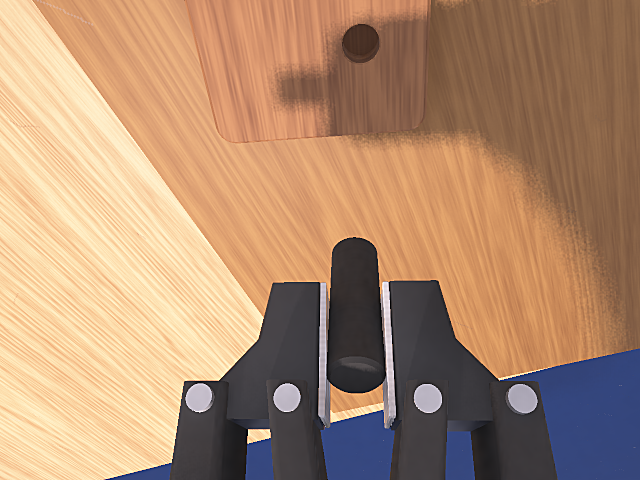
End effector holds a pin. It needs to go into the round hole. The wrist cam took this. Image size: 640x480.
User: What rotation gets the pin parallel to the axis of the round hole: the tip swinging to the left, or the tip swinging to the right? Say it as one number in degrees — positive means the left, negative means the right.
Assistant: 0
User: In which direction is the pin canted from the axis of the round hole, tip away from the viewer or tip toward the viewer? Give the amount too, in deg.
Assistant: Toward, 1°
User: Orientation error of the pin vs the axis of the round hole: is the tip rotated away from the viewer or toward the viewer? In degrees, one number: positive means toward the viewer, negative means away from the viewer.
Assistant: 1
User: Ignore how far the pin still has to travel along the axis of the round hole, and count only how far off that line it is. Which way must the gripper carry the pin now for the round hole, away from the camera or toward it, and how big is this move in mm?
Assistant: Toward the camera, 29 mm.
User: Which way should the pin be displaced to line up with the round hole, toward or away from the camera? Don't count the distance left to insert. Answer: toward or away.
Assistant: toward
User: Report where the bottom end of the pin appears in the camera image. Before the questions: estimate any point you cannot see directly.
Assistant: [354, 253]
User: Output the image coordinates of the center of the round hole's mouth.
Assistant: [360, 44]
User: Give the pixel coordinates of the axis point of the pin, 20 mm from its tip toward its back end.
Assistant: [355, 314]
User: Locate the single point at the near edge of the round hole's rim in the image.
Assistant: [360, 24]
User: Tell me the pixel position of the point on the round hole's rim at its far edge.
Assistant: [361, 63]
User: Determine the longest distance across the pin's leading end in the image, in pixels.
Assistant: 39 px
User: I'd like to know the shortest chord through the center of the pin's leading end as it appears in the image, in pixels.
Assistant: 29 px
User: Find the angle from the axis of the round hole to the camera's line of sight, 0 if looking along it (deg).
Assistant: 15°
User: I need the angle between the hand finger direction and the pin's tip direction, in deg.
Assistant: 24°
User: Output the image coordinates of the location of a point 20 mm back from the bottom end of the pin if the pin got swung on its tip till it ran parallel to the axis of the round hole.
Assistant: [355, 313]
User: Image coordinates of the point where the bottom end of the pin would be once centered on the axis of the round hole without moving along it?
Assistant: [369, 140]
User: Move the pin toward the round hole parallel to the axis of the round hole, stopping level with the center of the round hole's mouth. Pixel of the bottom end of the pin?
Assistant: [351, 129]
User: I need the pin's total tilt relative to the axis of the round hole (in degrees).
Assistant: 1°
